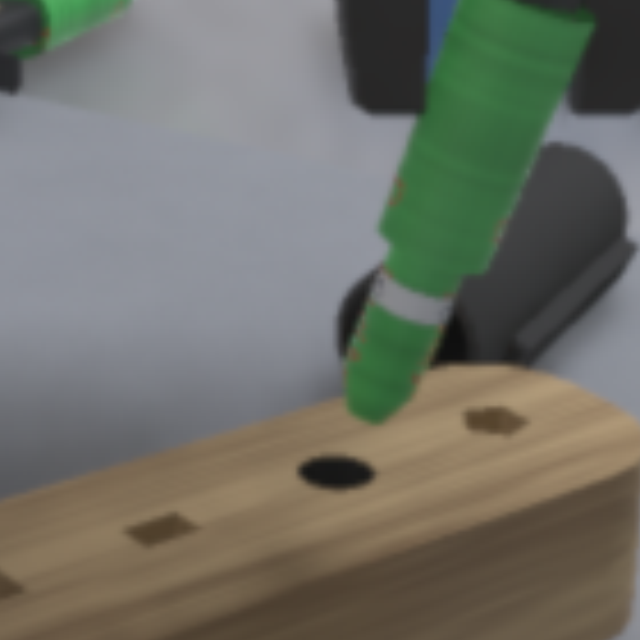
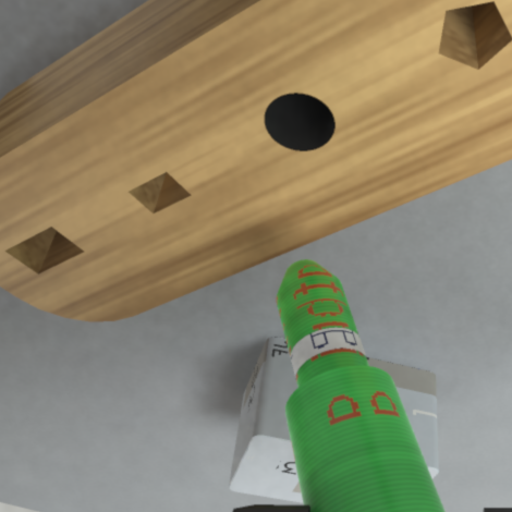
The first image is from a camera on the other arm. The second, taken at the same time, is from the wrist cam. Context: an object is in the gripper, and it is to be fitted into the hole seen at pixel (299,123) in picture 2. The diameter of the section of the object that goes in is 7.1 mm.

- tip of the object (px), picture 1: (365, 414)
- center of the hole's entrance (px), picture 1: (336, 472)
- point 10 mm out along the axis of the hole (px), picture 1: (343, 373)
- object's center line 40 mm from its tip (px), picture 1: (527, 7)
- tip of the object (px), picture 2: (302, 271)
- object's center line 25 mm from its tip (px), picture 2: (364, 479)
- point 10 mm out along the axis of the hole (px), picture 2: (290, 187)
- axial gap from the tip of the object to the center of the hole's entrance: 11.0 mm
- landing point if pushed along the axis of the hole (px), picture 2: (311, 201)
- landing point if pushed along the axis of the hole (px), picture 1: (357, 527)
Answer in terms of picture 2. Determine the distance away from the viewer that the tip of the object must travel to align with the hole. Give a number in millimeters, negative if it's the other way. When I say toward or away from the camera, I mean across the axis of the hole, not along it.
-10.9
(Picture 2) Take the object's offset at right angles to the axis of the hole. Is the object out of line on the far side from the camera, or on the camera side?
On the far side from the camera, 10.9 mm.
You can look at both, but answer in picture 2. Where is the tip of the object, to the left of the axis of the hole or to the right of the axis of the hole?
right
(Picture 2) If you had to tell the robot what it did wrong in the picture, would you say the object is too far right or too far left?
I'd say it's too far right.
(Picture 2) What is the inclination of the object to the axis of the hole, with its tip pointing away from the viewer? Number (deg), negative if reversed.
3
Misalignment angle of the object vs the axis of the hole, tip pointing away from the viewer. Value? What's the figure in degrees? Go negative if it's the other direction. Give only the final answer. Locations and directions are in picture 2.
3
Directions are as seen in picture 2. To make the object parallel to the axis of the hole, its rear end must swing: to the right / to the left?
left
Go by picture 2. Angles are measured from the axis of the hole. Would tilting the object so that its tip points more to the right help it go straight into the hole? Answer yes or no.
yes
